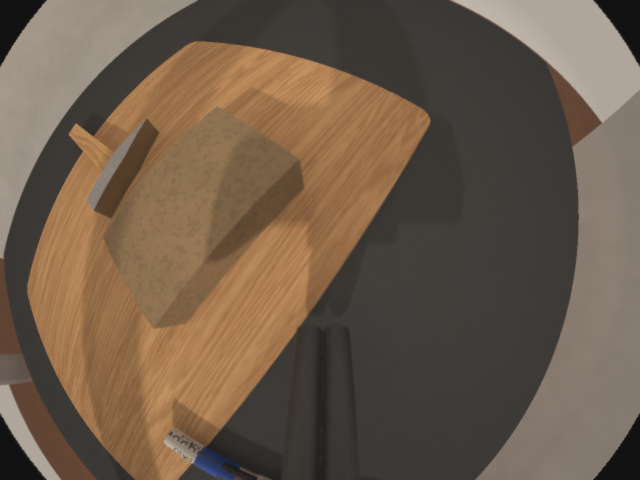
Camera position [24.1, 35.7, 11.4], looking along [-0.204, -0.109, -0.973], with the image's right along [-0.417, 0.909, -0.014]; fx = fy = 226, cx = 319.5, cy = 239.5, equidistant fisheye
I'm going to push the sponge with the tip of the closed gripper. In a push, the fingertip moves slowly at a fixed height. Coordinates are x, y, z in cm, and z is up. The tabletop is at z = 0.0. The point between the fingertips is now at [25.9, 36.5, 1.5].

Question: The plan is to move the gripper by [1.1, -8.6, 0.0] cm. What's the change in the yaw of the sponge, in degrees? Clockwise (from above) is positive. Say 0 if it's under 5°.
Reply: 26
